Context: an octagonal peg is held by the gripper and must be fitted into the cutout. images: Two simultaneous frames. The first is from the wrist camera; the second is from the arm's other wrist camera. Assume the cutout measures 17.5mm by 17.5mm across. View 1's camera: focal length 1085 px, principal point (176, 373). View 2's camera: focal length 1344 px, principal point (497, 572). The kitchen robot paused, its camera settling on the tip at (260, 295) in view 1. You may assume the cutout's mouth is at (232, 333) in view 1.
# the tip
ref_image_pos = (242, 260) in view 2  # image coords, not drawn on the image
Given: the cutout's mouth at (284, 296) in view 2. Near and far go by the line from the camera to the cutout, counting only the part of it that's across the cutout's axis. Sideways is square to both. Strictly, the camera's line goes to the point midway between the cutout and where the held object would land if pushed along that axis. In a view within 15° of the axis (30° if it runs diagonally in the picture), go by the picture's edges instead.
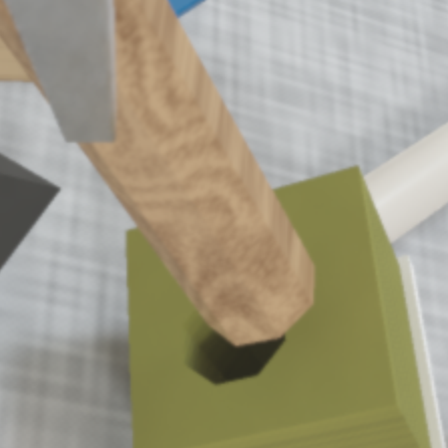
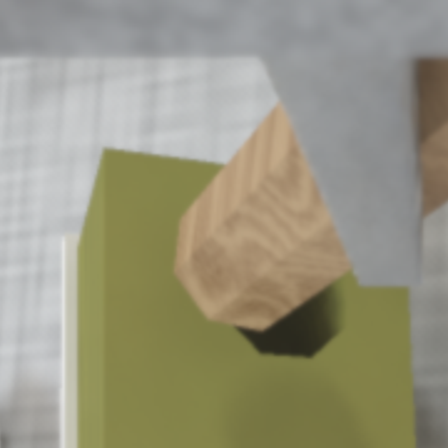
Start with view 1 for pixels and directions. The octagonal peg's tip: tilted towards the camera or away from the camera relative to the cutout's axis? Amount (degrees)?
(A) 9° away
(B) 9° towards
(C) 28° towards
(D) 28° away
B
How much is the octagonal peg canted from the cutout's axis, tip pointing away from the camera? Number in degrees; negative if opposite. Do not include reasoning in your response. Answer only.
-9
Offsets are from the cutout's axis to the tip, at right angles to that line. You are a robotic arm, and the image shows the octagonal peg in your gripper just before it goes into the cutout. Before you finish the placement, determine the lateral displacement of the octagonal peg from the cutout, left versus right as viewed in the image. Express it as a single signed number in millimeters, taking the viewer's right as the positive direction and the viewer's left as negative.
+7 mm
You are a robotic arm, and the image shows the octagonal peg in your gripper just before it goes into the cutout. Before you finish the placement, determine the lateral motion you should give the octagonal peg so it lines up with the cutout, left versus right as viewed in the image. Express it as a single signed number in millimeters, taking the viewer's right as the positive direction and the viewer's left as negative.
-7 mm
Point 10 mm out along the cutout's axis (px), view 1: (211, 304)
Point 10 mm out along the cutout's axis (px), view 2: (303, 269)
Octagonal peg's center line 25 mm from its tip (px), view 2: (300, 209)
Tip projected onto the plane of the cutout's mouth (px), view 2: (227, 287)
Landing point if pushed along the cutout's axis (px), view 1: (279, 323)
